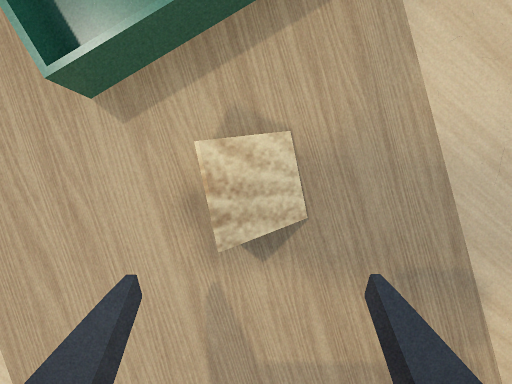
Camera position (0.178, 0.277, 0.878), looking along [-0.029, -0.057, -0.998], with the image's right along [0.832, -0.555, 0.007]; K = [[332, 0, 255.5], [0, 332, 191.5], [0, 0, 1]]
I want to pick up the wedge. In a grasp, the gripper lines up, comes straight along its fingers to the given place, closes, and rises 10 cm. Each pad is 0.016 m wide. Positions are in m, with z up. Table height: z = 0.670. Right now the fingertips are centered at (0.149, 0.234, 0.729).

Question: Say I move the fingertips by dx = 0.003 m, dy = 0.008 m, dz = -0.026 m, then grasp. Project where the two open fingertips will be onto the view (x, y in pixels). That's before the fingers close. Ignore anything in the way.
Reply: (151, 253) and (346, 253)

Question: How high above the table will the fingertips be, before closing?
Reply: 0.033 m

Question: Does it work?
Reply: No

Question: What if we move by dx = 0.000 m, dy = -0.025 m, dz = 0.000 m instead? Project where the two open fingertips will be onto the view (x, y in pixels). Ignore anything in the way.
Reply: (170, 328) and (395, 327)

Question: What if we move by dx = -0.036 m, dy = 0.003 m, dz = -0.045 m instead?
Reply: (113, 287) and (288, 286)

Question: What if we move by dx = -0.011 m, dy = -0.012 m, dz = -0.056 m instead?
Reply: (166, 279) and (331, 279)

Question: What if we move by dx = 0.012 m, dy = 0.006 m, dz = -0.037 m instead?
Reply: (173, 242) and (357, 242)

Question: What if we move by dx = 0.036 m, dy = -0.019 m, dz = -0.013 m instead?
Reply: (230, 267) and (439, 267)

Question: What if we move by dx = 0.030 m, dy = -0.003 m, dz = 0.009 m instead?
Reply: (194, 259) and (436, 259)

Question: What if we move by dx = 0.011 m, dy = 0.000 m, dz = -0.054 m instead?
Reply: (183, 245) and (352, 245)

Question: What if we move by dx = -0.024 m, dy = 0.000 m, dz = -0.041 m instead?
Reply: (130, 282) and (308, 282)
